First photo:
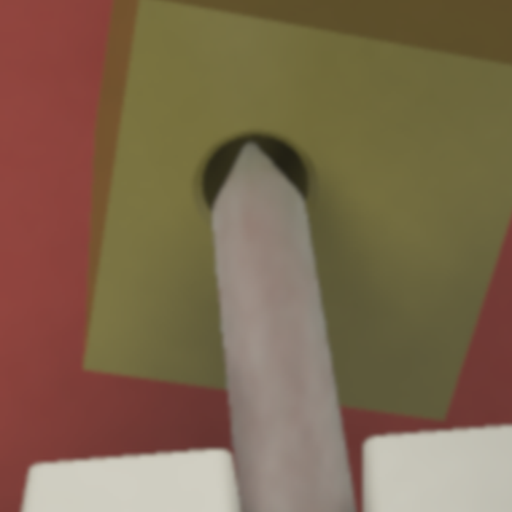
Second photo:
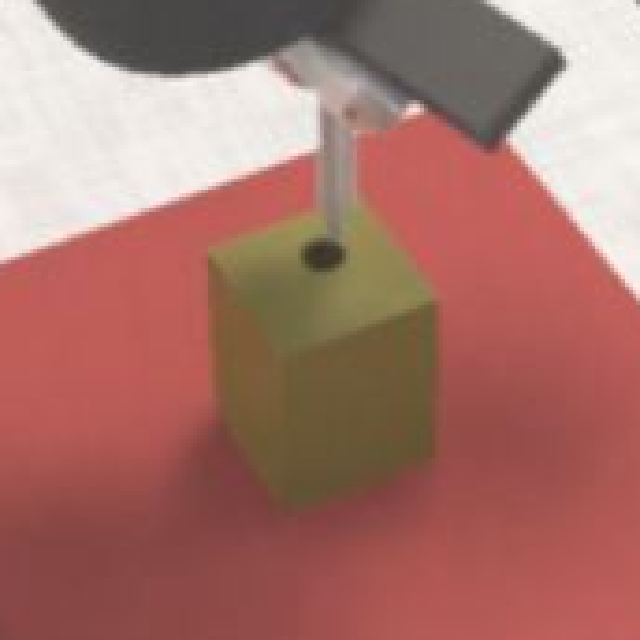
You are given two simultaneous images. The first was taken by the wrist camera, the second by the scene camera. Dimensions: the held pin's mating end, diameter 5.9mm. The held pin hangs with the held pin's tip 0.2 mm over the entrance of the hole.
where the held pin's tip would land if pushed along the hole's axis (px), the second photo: [336, 243]
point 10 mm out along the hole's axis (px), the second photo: [322, 207]
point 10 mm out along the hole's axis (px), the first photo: [262, 267]
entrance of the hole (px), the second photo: [323, 253]
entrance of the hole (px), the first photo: [255, 188]
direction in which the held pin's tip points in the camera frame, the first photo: [-0.09, -0.71, 0.70]
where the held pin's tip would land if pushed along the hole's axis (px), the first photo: [250, 148]
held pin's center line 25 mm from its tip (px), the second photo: [337, 130]
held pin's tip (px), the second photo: [336, 243]

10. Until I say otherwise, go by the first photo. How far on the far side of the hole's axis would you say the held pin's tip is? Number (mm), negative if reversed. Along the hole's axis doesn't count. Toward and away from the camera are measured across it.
-3

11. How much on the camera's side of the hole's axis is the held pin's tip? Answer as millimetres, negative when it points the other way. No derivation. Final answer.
3
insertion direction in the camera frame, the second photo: [0.02, 0.83, 0.55]

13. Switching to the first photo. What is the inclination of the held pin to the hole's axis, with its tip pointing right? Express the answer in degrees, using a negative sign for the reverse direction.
-1.3

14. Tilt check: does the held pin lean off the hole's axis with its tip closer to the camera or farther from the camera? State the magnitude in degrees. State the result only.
0.0°
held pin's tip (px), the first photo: [250, 149]
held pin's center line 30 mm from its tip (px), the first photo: [284, 414]

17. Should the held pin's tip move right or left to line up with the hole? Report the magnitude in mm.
0 mm
